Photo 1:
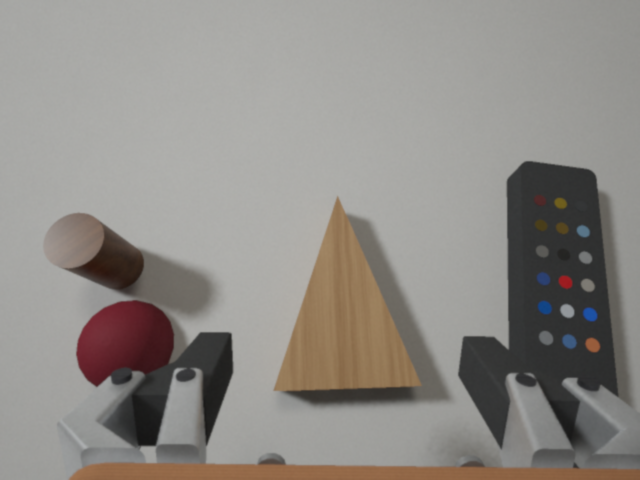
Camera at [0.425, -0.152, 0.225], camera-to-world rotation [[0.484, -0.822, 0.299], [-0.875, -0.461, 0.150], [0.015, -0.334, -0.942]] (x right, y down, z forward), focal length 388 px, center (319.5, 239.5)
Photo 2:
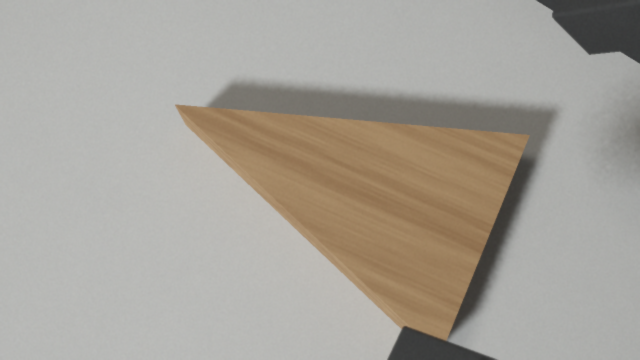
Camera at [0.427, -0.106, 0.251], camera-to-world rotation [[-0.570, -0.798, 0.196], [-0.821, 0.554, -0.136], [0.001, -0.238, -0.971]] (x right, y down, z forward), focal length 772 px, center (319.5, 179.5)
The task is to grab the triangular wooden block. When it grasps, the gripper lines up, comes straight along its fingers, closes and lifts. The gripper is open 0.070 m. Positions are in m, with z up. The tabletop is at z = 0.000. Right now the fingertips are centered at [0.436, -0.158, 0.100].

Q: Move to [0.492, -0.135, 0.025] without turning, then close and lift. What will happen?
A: It slips out as the fingers close.

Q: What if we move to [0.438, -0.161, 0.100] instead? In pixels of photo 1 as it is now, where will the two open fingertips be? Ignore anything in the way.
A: [244, 352] and [471, 356]

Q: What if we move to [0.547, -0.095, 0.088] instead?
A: [257, 57] and [413, 60]

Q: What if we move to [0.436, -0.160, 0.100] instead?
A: [240, 356] and [468, 360]
